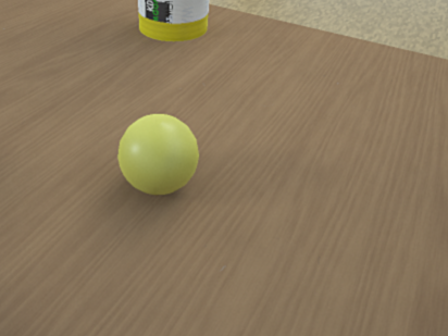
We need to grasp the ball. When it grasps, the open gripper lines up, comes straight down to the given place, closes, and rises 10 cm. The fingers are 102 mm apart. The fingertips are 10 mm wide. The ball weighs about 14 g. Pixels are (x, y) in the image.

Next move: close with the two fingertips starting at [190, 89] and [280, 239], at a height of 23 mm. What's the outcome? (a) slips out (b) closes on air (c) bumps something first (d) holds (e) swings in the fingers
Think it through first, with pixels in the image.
Way in: clear.
Between the pads: nothing. They close 6 mm to the side of it.
Answer: b
